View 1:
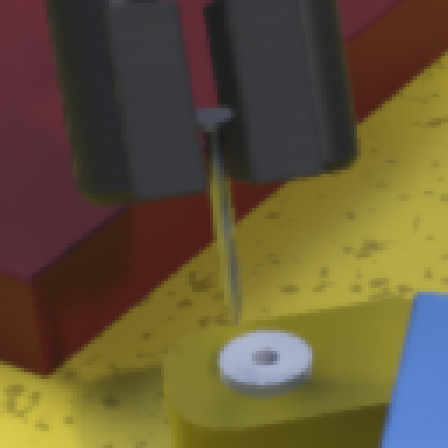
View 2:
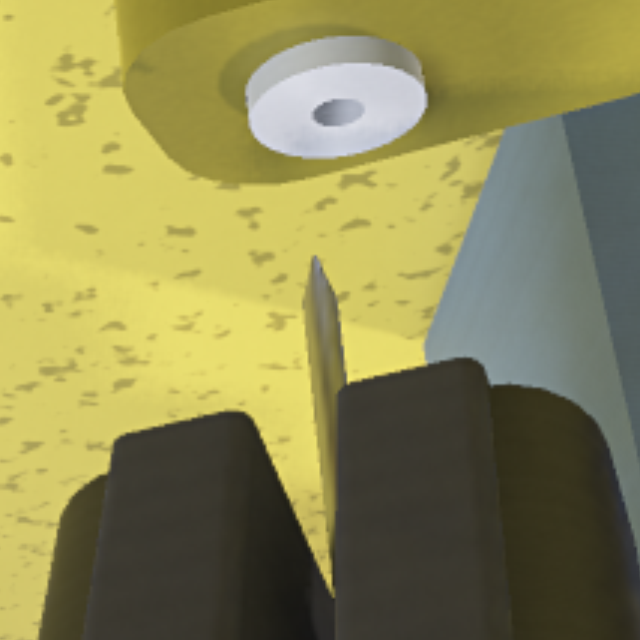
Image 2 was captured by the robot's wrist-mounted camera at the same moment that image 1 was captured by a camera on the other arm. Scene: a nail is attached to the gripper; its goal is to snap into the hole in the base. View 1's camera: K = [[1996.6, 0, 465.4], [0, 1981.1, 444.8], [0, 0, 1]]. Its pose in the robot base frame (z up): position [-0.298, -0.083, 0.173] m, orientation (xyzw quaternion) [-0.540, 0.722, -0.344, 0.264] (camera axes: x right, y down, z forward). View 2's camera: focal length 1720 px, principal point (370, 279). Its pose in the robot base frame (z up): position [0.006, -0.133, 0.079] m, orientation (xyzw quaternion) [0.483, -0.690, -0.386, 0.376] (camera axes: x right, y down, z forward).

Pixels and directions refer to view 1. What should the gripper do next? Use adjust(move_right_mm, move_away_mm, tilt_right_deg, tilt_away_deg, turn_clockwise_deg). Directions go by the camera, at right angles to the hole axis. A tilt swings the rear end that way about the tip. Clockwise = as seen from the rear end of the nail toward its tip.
adjust(3.3, 3.9, 1, -7, 0)

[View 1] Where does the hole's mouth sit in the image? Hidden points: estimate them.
(265, 357)

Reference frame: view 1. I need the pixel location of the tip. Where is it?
(236, 325)

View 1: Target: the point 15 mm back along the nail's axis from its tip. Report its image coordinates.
(223, 217)

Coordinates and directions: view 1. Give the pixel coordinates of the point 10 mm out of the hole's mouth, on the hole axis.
(259, 293)

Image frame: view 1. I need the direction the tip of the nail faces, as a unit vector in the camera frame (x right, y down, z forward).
[0.04, 0.85, 0.53]

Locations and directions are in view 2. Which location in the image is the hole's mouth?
(338, 112)

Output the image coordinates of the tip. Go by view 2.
(314, 256)

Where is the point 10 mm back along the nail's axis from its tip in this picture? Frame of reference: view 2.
(329, 389)

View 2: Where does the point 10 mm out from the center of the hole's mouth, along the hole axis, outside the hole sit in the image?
(360, 248)

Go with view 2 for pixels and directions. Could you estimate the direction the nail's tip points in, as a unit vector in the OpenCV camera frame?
[-0.11, -0.84, 0.53]

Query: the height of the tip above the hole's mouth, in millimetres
8.1

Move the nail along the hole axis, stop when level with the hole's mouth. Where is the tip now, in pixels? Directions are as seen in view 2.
(298, 150)

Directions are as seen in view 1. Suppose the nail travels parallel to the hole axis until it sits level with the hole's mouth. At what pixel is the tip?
(241, 377)
